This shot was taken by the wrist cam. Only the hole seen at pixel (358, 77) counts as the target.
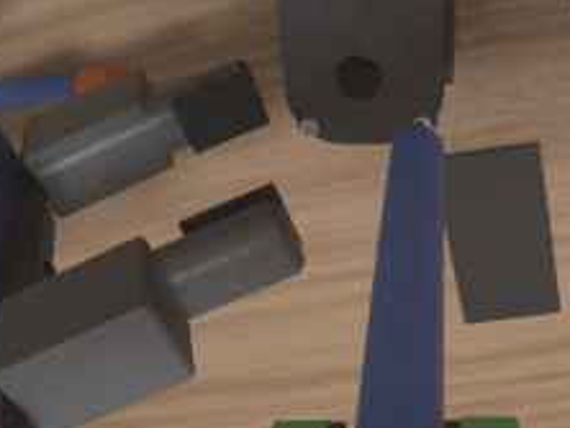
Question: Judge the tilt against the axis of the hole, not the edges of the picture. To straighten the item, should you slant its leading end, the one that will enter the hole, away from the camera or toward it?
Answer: toward
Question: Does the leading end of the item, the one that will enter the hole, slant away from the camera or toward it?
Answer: away
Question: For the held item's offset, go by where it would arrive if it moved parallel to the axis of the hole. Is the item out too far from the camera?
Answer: No
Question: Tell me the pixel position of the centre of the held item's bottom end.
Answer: (419,121)
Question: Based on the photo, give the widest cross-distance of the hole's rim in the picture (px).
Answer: 49 px
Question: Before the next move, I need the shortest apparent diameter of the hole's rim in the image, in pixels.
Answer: 45 px
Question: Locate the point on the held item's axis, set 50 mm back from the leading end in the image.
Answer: (411,234)
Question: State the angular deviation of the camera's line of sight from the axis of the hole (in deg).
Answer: 23°
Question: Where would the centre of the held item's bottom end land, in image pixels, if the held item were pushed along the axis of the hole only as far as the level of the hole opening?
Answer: (425,74)
